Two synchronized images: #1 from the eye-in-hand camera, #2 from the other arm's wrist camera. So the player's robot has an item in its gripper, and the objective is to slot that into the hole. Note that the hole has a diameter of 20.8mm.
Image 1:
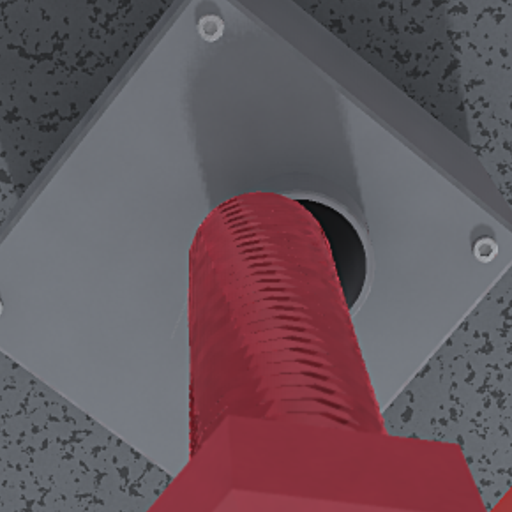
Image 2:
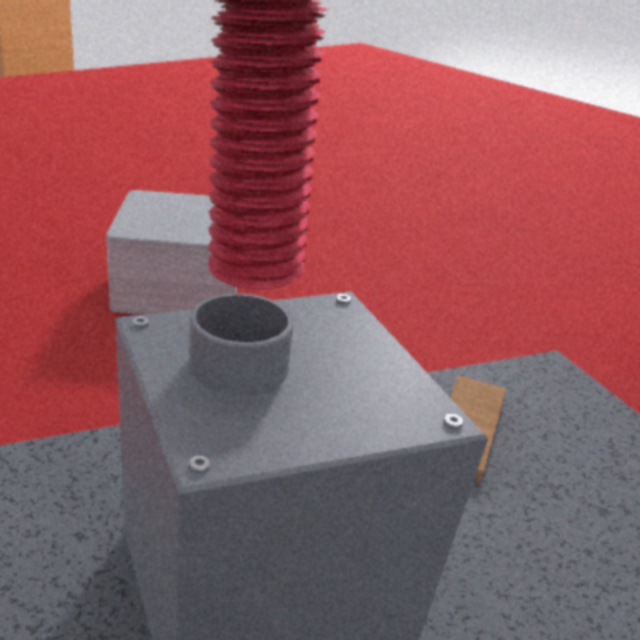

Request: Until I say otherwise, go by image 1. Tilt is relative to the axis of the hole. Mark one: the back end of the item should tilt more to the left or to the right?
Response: left
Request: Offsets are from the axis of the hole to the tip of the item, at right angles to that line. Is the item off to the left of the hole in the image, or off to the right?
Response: It's off to the left.
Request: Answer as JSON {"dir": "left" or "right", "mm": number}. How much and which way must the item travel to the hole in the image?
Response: {"dir": "right", "mm": 6}
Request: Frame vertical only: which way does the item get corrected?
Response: Toward the bottom
